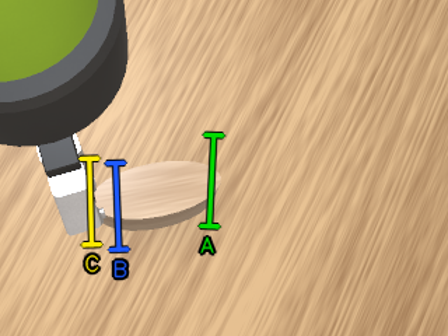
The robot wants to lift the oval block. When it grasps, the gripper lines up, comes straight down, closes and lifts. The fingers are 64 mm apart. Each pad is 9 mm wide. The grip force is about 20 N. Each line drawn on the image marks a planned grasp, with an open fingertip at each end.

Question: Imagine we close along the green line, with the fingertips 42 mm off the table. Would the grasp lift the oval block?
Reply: No
